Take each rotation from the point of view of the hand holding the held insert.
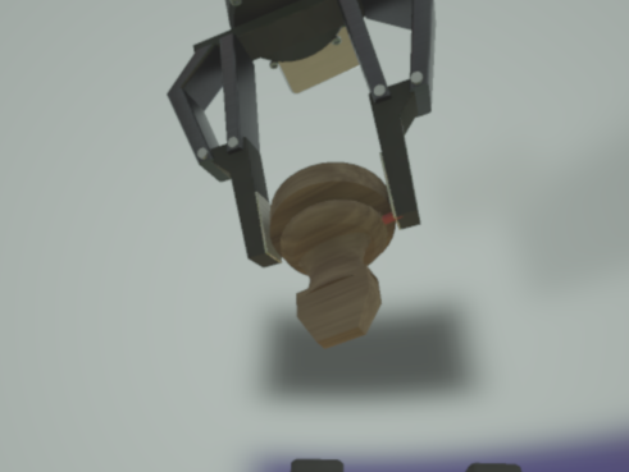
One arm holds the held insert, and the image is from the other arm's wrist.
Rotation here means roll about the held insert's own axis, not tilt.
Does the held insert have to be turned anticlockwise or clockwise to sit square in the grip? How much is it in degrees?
Anticlockwise, 11°
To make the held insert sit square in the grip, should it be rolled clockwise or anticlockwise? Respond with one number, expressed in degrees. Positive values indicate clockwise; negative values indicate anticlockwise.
-11
